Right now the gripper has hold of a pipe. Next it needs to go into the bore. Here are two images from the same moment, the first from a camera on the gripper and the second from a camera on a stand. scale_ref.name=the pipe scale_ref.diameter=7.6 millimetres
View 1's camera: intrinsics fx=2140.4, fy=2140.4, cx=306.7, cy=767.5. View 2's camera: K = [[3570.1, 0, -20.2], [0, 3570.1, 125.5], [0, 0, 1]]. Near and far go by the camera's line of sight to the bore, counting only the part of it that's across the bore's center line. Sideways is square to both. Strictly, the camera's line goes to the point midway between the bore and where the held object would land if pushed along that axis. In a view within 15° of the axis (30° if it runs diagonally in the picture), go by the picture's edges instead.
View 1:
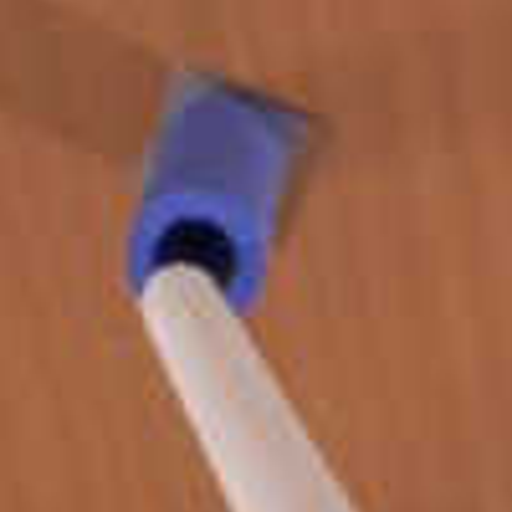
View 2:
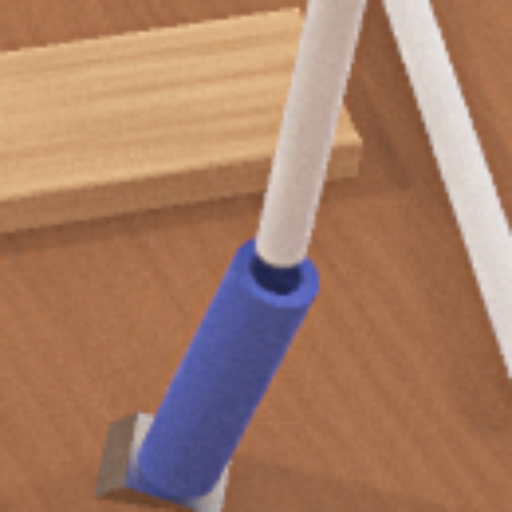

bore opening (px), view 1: (194, 259)
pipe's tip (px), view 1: (180, 304)
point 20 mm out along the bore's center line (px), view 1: (181, 316)
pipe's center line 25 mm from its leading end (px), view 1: (219, 376)
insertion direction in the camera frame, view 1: [0.01, -0.46, 0.89]
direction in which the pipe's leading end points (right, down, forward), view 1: [-0.19, -0.44, 0.88]
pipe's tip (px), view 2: (281, 246)
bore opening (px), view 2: (276, 272)
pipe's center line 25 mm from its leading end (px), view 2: (306, 138)
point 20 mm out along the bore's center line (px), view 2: (321, 184)
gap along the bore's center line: 1.3 mm
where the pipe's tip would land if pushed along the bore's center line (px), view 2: (278, 251)
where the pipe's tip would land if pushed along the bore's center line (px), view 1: (181, 300)

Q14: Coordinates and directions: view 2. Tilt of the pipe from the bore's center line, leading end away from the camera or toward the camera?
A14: away

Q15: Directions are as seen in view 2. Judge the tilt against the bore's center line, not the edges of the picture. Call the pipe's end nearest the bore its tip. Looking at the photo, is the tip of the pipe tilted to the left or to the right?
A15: To the right.

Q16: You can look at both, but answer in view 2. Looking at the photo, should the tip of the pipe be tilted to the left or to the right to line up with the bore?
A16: To the left.

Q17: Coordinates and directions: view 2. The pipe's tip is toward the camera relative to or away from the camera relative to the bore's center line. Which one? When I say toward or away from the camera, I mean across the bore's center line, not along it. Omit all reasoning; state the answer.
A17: away

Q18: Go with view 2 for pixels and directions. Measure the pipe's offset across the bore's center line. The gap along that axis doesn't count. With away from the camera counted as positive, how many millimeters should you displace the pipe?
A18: -4.2 mm
